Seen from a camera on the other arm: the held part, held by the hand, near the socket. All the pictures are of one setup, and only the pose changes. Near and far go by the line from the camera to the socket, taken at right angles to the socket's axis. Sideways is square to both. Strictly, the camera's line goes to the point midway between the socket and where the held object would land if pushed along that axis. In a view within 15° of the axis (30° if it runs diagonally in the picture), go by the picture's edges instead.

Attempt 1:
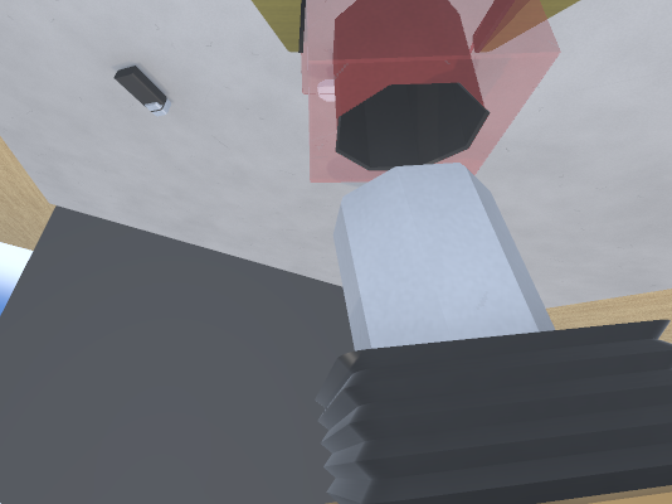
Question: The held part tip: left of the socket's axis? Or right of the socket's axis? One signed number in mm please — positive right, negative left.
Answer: -1.9

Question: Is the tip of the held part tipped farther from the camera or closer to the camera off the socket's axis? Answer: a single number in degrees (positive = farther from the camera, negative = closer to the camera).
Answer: 5

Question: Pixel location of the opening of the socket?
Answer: [407, 133]

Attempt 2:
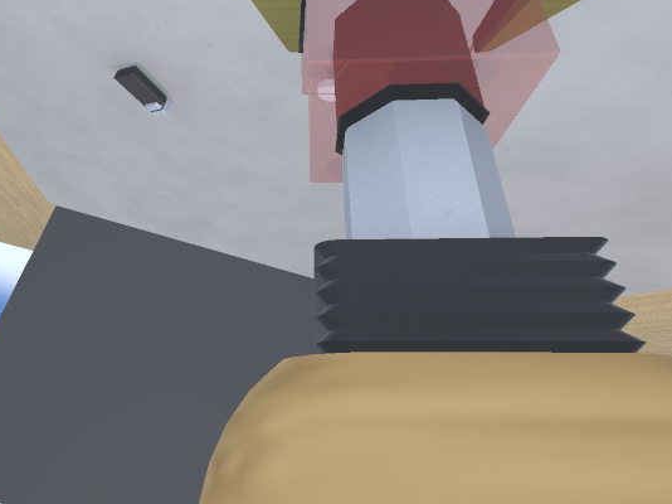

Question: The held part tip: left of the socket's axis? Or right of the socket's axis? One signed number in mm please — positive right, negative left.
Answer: 0.0

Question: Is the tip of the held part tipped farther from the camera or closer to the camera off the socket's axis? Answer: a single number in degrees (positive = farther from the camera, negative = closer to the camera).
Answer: 0

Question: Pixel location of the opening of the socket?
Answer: [407, 133]

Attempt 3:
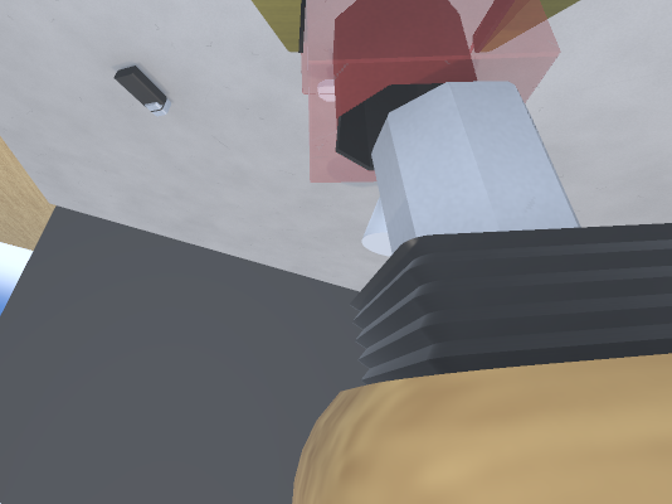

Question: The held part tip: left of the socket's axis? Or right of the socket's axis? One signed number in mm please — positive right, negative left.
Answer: 6.2

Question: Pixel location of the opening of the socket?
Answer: [407, 133]

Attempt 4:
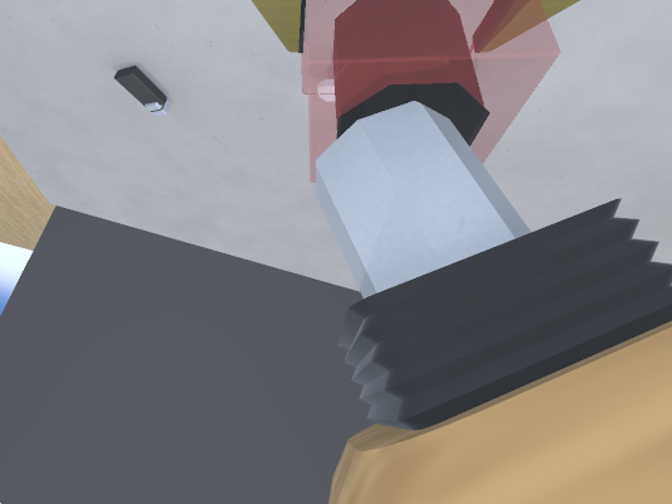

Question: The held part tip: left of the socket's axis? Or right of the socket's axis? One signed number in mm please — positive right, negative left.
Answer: -5.5

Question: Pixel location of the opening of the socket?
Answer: [407, 133]

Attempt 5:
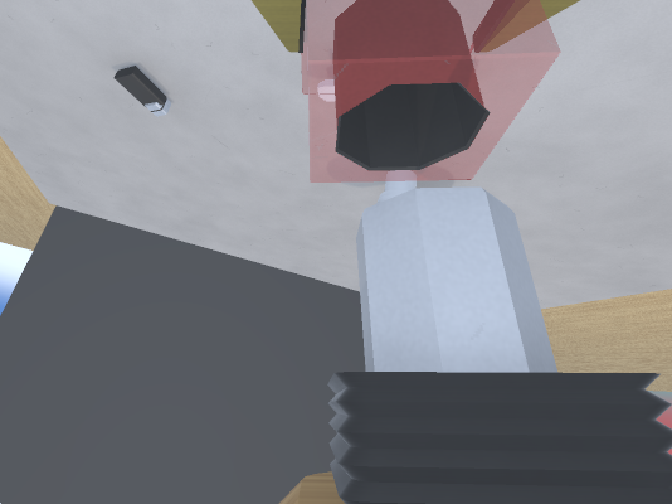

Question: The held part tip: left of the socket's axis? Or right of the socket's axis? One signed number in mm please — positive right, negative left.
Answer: 1.2

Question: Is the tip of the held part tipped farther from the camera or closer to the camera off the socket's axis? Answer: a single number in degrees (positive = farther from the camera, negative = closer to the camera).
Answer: 0

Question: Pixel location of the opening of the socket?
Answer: [407, 133]
